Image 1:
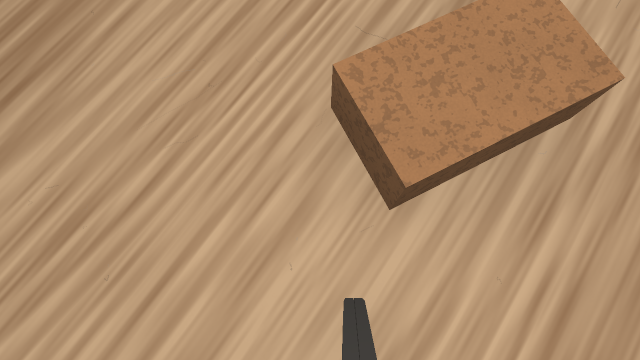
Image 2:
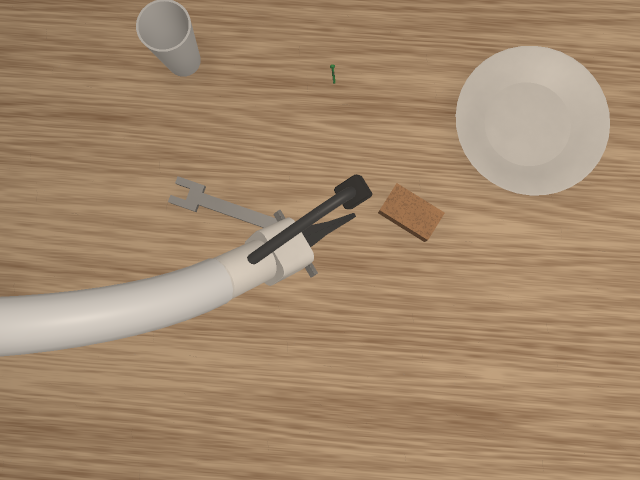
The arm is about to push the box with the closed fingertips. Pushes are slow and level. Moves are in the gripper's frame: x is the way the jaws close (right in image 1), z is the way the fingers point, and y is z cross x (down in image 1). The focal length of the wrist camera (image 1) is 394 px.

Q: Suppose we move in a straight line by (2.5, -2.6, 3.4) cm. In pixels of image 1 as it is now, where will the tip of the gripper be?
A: (421, 176)

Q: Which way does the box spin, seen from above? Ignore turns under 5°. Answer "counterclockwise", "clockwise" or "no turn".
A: clockwise
